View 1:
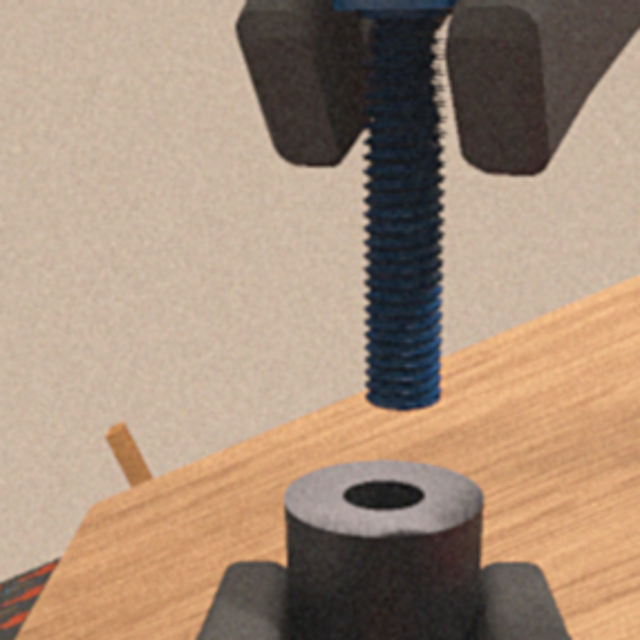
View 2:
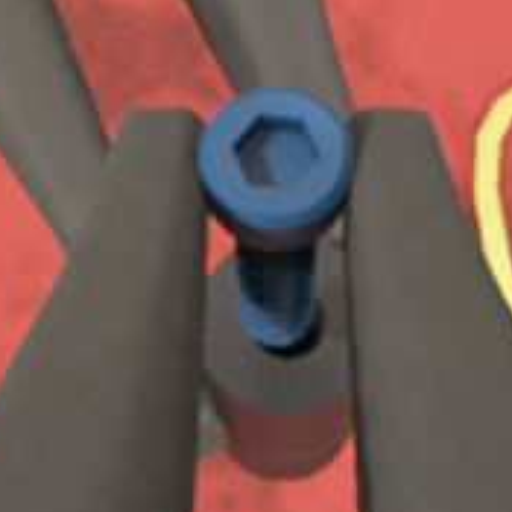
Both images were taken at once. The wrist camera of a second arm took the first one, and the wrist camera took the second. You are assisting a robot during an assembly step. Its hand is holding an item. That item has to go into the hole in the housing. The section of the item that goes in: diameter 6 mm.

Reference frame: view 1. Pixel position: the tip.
[403, 399]

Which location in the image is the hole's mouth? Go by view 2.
[287, 321]

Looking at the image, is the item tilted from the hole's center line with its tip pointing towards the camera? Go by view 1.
no

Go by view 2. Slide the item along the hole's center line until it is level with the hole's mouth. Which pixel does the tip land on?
[275, 334]

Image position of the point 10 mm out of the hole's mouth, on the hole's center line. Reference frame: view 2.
[289, 287]

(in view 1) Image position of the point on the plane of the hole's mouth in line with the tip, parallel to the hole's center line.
[402, 491]

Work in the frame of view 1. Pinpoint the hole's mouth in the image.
[383, 495]

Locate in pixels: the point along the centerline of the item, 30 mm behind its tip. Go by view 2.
[275, 157]

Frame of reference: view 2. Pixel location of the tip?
[275, 310]

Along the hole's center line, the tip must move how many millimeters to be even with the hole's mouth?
7.6 mm

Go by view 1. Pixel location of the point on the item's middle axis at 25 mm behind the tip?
[404, 35]

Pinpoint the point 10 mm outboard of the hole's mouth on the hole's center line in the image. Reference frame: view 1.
[384, 371]
